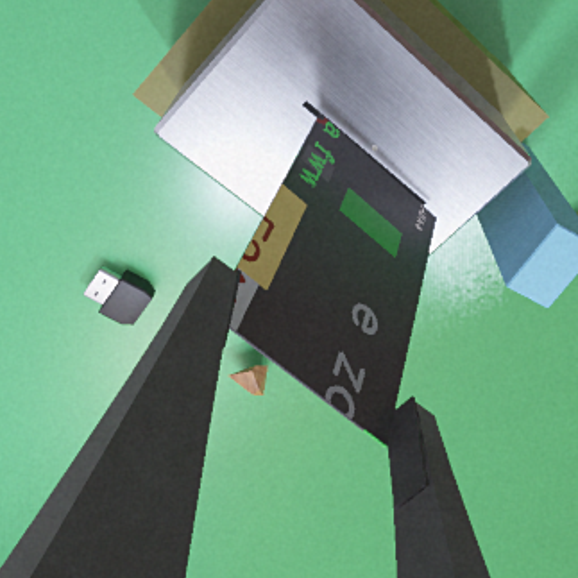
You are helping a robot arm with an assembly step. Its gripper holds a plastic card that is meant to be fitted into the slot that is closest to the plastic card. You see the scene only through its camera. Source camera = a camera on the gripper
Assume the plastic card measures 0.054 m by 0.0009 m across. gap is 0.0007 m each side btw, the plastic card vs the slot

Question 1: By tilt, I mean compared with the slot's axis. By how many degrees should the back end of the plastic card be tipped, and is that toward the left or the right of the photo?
17°, toward the right.

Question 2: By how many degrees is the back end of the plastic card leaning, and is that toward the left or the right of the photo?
17°, toward the left.

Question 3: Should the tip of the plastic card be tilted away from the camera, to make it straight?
Yes

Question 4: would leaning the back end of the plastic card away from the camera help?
no

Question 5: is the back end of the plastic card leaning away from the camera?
yes

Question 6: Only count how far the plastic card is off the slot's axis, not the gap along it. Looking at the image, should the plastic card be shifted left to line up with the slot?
Yes

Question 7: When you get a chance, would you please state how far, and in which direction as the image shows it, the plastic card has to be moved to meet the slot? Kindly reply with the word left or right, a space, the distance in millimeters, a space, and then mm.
left 3.7 mm

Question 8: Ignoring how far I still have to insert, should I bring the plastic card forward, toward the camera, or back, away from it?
I should bring it forward.

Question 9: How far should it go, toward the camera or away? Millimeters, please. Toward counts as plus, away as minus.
+3.3 mm
